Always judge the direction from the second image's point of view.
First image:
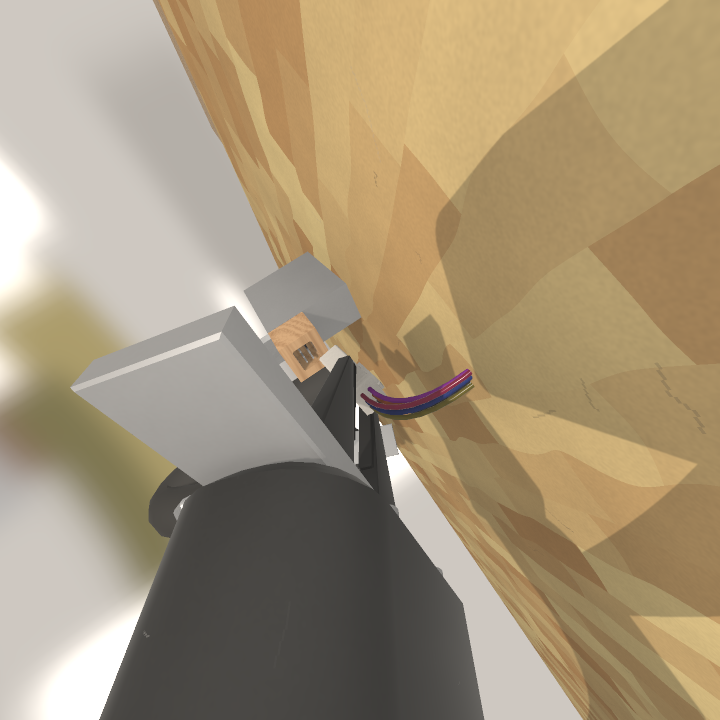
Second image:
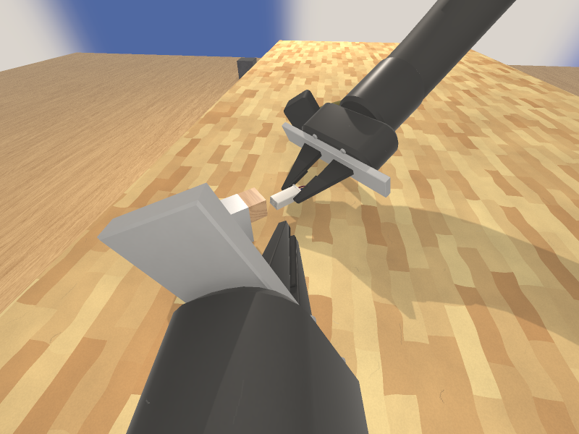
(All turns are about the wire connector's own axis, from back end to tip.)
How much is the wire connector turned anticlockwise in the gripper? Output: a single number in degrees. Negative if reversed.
-7
